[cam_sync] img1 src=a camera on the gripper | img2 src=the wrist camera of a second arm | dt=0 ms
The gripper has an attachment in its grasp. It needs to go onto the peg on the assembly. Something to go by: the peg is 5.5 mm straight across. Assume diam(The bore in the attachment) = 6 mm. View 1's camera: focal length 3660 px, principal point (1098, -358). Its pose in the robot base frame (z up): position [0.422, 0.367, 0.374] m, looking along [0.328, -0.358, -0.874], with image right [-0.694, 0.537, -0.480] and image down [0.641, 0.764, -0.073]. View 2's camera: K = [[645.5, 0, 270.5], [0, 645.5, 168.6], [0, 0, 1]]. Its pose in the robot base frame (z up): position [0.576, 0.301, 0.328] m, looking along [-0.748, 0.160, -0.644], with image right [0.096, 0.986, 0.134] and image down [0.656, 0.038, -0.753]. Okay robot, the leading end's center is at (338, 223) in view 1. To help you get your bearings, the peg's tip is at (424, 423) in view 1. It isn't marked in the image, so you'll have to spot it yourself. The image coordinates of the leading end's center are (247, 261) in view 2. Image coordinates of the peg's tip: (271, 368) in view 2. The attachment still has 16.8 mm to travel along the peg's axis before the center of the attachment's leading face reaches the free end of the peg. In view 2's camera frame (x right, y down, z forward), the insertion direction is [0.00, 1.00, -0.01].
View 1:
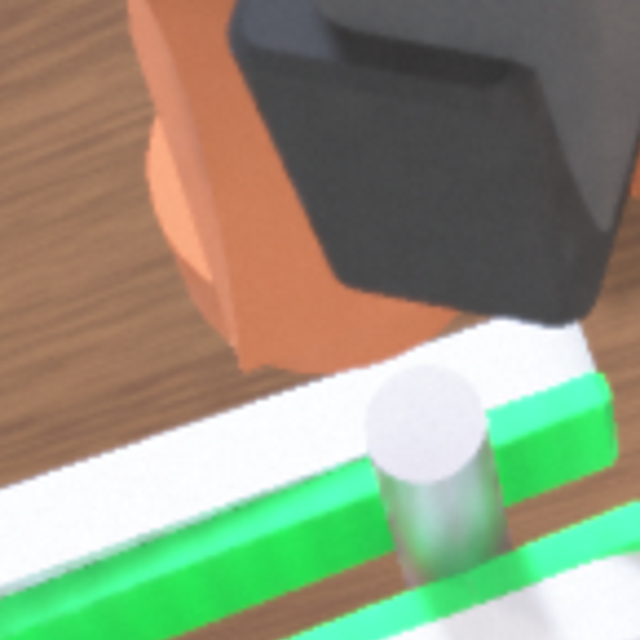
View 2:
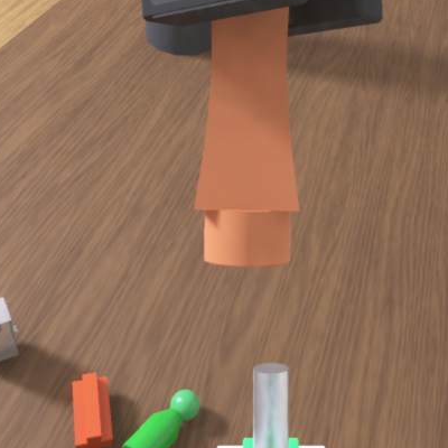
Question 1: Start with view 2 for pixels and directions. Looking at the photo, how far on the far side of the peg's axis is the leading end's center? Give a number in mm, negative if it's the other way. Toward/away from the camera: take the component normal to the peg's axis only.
-1.1
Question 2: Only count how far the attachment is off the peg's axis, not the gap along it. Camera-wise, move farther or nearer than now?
Farther
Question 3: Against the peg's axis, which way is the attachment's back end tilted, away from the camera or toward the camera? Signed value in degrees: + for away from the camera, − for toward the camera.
-1
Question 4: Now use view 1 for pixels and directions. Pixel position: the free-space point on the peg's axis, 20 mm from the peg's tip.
(385, 263)
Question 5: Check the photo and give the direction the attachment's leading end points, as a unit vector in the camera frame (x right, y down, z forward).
[-0.08, 0.49, 0.87]
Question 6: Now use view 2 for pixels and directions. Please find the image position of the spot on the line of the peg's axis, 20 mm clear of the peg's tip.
(271, 239)
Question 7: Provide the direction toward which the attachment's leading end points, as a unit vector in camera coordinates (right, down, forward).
[-0.01, 1.00, 0.00]
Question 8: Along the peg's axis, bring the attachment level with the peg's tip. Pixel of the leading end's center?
(247, 370)
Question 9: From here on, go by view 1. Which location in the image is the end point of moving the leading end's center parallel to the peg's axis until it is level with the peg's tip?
(374, 360)
